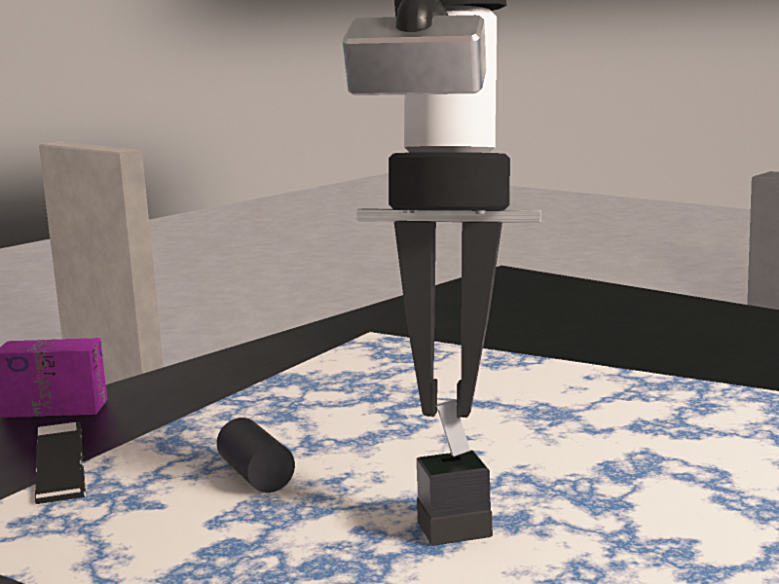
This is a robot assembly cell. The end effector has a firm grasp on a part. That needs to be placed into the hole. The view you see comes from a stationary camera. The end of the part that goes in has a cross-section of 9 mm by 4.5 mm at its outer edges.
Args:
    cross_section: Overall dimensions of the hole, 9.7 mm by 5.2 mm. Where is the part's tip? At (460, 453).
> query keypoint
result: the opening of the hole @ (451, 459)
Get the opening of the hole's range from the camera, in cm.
58.6 cm
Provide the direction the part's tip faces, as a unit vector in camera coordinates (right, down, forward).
[0.29, 0.95, 0.05]
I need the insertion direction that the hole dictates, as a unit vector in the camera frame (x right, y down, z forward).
[0.04, 0.97, 0.25]
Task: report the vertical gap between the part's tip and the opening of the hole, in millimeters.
3.6 mm
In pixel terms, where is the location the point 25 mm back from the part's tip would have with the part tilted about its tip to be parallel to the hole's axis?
(459, 405)
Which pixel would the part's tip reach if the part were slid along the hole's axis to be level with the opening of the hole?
(461, 459)
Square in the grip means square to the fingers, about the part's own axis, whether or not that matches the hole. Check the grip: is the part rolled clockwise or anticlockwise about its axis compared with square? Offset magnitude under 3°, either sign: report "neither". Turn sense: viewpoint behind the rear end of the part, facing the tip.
Anticlockwise
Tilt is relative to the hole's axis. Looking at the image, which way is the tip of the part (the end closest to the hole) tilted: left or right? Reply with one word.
right
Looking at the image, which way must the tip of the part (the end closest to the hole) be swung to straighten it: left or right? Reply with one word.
left
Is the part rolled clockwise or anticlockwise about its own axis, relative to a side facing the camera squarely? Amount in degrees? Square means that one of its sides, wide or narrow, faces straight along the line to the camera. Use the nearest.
Anticlockwise, 12°
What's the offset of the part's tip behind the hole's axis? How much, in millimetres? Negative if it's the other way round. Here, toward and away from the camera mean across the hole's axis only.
-1.1
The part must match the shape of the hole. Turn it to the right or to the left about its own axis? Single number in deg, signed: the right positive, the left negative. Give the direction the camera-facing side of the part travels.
0
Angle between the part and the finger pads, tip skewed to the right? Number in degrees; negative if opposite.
18
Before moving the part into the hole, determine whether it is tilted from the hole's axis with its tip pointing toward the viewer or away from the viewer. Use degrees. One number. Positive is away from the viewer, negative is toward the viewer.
-11
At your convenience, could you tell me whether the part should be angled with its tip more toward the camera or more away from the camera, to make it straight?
Away
